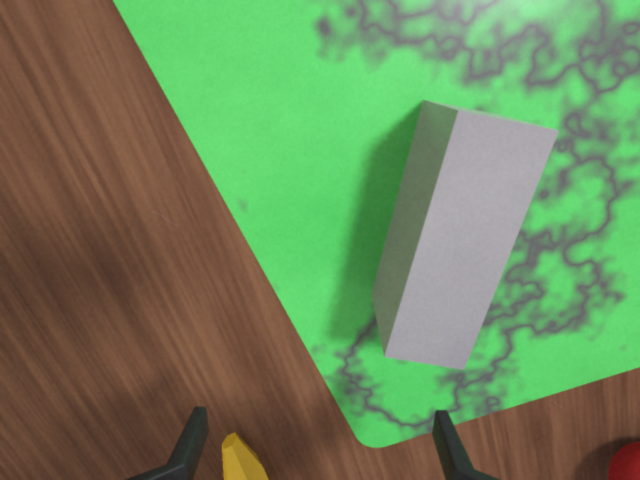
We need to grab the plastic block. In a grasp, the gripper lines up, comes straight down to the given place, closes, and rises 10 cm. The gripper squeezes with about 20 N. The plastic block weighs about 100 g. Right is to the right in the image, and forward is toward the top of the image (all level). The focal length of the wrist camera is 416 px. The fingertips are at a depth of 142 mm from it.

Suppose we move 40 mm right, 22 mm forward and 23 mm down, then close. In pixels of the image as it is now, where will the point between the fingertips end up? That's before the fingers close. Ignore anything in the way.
(429, 328)

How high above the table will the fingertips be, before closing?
36 mm

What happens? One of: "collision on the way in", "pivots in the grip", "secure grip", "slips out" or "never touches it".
secure grip
